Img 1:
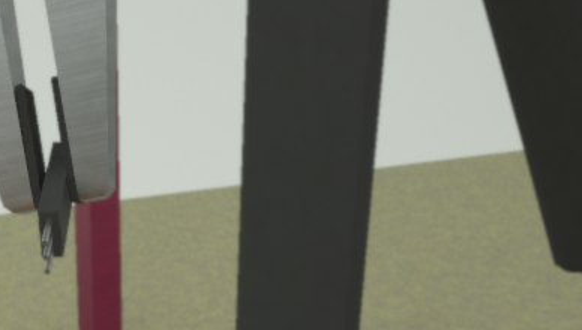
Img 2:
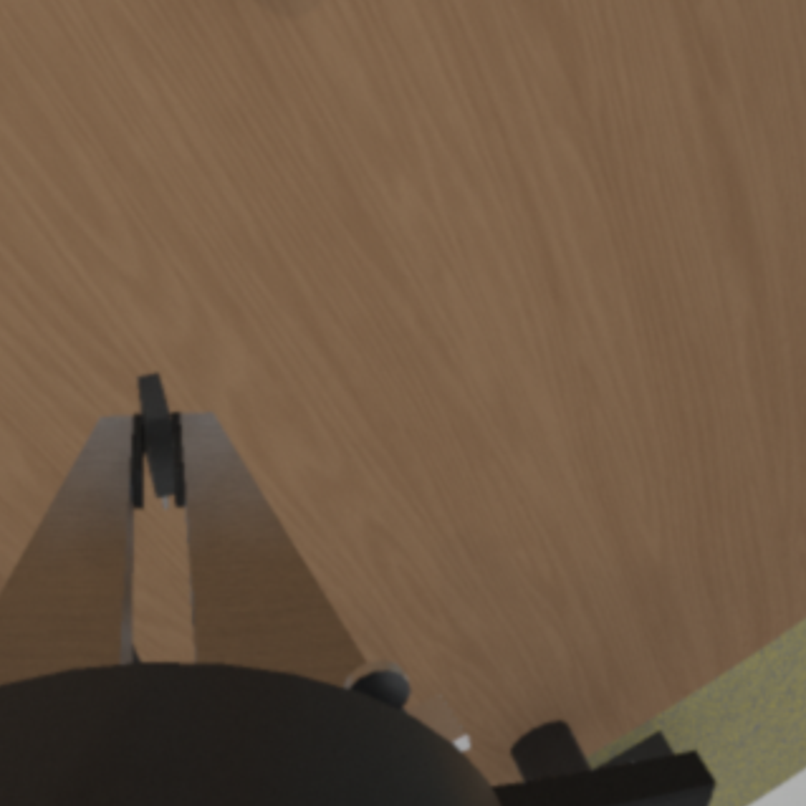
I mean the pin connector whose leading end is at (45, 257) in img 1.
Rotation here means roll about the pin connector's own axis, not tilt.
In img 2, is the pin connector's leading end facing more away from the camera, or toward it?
Away
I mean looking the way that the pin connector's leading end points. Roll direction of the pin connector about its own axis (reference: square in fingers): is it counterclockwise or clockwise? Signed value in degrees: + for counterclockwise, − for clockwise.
11
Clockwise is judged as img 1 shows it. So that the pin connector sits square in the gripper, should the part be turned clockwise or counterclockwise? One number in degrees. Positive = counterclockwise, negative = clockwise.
11
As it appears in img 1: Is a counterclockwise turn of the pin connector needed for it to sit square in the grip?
Yes
